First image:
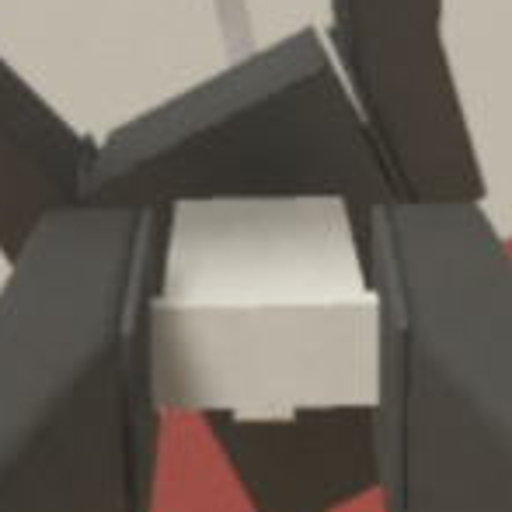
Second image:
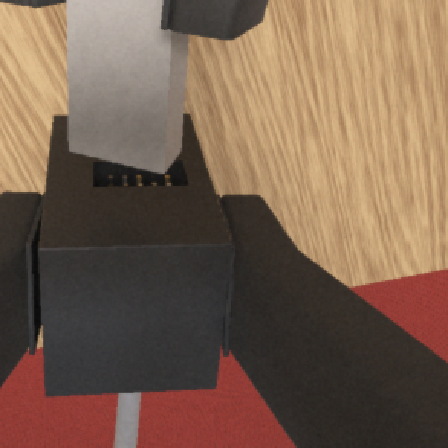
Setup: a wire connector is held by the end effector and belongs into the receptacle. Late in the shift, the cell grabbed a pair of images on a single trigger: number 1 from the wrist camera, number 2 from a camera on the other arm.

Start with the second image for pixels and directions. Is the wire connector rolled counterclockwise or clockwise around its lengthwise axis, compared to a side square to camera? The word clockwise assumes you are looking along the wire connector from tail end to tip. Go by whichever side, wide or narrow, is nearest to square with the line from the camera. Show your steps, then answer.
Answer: Across its tip, its midline runs from (80, 142) to (172, 163)
Square to the camera, that would run from (74, 151) to (175, 154)
So it's rolled about 23° clockwise
Answer: clockwise

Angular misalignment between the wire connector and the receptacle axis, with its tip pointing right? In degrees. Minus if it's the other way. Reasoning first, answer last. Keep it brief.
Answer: Tip at (125, 152)
20 mm back along its center line: (128, 27)
If it were straight, that would be at (128, 29)
The difference has a component of 0.3 px right
At about 7.14 px/mm, that's 0.3 / 7.14 = 0.0 mm
Its tail end leans asin(0.0 / 20) = 0° that way
Answer: 0

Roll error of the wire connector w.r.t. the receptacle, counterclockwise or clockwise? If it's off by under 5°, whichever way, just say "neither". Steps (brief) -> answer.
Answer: Across its tip, its midline runs from (80, 142) to (172, 163)
Matched to the receptacle, that would run from (74, 153) to (175, 152)
So it's rolled about 27° clockwise
Answer: clockwise

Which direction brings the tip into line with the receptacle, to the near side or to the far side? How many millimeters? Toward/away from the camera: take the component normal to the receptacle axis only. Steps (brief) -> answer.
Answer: The second image: tip at (125, 152), receptacle at (139, 173)
The first image: tip at (259, 236), receptacle at (274, 302)
Let g be the gap along the axis, d the offset away from the second image's camera, and s the offset to the right in the second image
s ≈ -2.5 mm
In the second image it looks 3.0 mm out along the axis: 0.84 g + 0.54 d + 0.01 s = 3.0
In the first image it looks -6.1 mm out along the axis: 0.32 g + 0.88 d + 0.34 s = -6.1
Solving: g = 9.7 mm, d = -9.5 mm
Answer: far side, 9.5 mm

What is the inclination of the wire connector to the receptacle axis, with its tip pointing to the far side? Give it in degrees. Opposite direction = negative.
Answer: -2

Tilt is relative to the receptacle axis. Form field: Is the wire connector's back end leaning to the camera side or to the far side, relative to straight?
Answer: The back end leans 2° to the far side.
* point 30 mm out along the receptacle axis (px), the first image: (278, 423)
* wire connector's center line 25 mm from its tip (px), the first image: (264, 338)
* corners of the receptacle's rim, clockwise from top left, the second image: (93, 161), (182, 160), (189, 185), (93, 187)
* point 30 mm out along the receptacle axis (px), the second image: (145, 7)
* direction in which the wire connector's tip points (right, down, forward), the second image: [-0.04, 0.92, 0.38]
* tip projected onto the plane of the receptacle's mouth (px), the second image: (123, 205)
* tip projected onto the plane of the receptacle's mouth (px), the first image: (259, 209)
